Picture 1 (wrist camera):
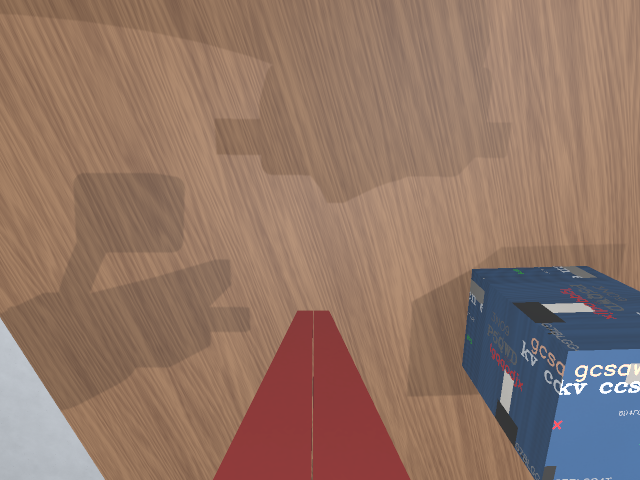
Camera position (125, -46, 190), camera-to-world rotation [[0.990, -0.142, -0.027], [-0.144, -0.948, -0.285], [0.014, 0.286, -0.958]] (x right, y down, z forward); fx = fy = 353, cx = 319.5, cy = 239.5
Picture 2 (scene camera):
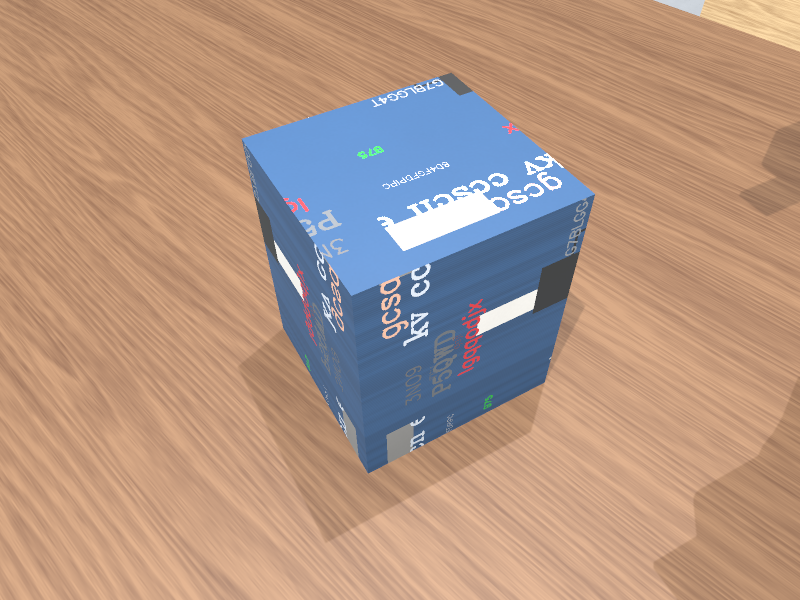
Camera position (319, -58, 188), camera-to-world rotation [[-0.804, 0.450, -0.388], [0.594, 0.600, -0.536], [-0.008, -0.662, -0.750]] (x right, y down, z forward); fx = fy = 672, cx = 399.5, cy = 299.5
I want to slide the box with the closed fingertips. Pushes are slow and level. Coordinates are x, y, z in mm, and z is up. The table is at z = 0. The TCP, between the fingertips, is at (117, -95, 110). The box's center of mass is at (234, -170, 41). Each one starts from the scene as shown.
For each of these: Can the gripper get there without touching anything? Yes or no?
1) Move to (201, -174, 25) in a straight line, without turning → No
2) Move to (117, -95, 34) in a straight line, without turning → Yes
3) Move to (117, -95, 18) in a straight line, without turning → Yes
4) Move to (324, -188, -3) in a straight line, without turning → No
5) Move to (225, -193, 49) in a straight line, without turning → No
